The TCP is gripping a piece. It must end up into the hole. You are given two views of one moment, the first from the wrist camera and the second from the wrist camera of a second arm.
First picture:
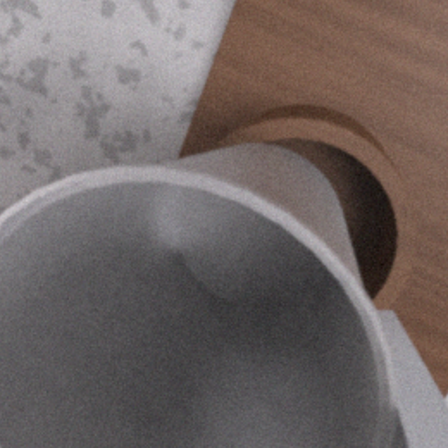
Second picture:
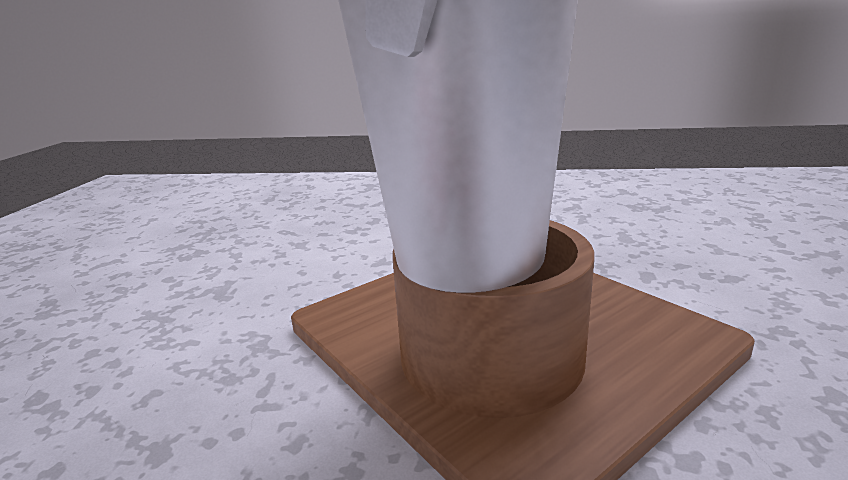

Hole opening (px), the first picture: [293, 241]
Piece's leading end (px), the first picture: [256, 230]
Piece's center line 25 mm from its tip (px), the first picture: [241, 256]
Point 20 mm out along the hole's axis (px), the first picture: [289, 262]
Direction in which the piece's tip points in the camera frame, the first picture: [0.16, -0.33, 0.93]
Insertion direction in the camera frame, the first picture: [0.11, -0.33, 0.94]
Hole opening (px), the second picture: [490, 247]
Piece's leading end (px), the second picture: [469, 253]
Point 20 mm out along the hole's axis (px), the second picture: [490, 197]
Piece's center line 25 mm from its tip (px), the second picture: [466, 189]
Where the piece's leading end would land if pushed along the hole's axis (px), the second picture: [469, 257]
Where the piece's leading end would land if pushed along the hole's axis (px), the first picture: [257, 229]

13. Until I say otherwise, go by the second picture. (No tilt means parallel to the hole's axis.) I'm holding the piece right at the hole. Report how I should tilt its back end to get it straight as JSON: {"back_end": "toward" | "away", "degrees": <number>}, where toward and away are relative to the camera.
{"back_end": "away", "degrees": 2.8}

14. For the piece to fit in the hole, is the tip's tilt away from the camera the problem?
Yes

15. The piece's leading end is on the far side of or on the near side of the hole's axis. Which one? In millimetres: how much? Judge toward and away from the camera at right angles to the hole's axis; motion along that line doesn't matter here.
9 mm to the near side

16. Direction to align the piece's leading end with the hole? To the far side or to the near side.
Far side

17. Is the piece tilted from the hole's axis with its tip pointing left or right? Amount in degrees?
1.3° right
